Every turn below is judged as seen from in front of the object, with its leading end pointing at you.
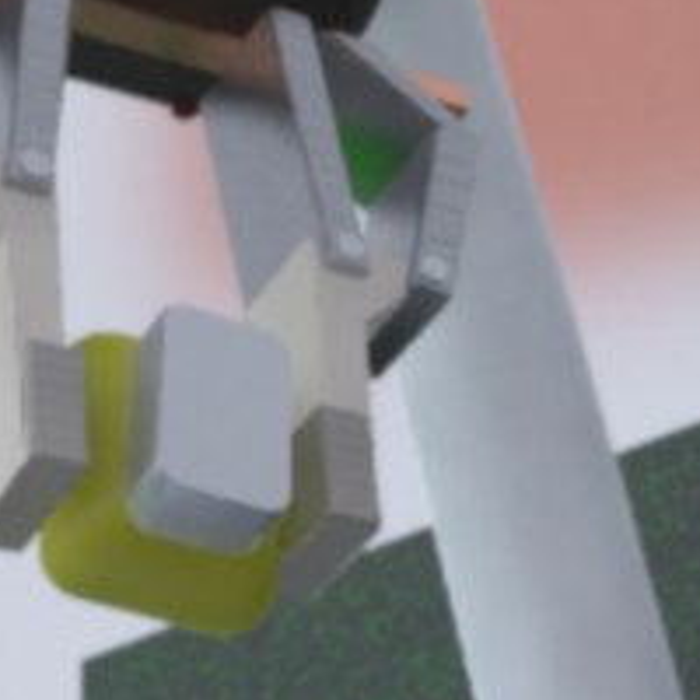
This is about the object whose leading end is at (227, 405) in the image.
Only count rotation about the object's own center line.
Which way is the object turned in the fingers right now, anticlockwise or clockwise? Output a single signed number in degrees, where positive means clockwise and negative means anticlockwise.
6

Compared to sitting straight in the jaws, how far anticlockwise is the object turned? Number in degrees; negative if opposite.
-6
